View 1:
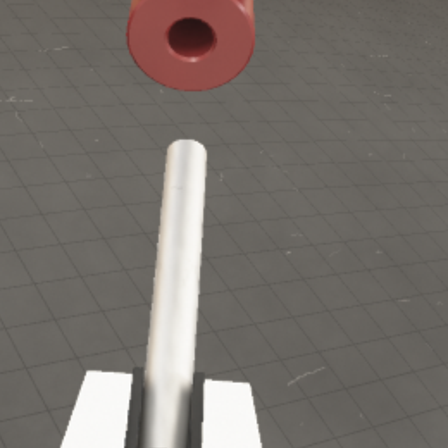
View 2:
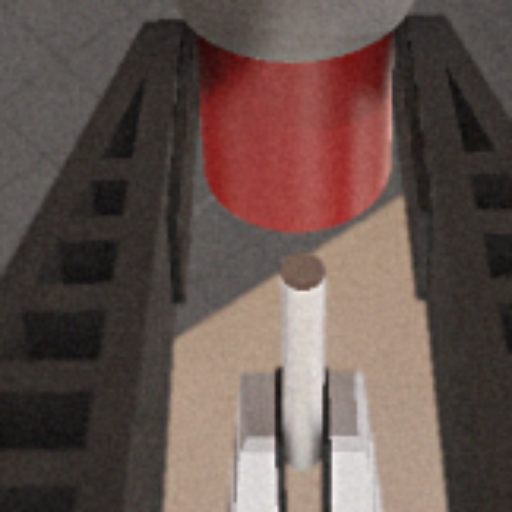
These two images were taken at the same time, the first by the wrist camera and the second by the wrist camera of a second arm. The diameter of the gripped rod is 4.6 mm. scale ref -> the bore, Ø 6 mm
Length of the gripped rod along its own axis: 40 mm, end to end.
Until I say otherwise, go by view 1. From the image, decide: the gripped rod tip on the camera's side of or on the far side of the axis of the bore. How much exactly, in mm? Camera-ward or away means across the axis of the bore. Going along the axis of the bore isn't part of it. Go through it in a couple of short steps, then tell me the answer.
View 1: leading end at (186, 153), bore at (190, 39)
View 2: leading end at (302, 271), bore at (296, 164)
Let g be the gap along the axis, d the offset away from view 1's camera, and s the offset to the right in view 1
s ≈ 0.4 mm
In view 1 it looks 13.3 mm out along the axis: 0.48 g + 0.88 d = 13.3
In view 2 it looks 10.8 mm out along the axis: 0.69 g - 0.73 d = 10.8
Solving: g = 20.1 mm, d = 4.2 mm
=> far side, 4.2 mm
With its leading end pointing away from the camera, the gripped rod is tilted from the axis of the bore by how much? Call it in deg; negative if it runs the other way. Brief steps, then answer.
Leading end at (186, 153)
30 mm back along its center line: (169, 367)
If it were straight, that would be at (173, 345)
The difference has a component of 23.7 px away from the camera
At about 7.02 px/mm, that's 23.7 / 7.02 = 3.4 mm
Its back end leans asin(3.4 / 30) = 7° that way, so its leading end points towards the camera
=> -7
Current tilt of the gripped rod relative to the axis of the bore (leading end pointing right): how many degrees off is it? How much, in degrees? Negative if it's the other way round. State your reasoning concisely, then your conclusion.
Leading end at (186, 153)
30 mm back along its center line: (169, 367)
If it were straight, that would be at (173, 345)
The difference has a component of 2.1 px left
At about 10.69 px/mm, that's 2.1 / 10.69 = 0.2 mm
Its back end leans asin(0.2 / 30) = 0° that way
=> 0
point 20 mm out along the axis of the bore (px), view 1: (184, 123)
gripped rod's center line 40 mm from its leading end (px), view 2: (302, 452)
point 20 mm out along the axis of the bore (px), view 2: (299, 303)
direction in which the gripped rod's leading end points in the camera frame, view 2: [-0.03, -0.65, -0.76]
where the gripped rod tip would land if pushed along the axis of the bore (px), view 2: (300, 131)
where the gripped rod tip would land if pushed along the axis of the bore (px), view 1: (192, 66)
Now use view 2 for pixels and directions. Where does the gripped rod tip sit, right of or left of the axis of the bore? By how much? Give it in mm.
right, 0.4 mm
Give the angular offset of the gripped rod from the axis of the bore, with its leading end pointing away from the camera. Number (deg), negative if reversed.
-6
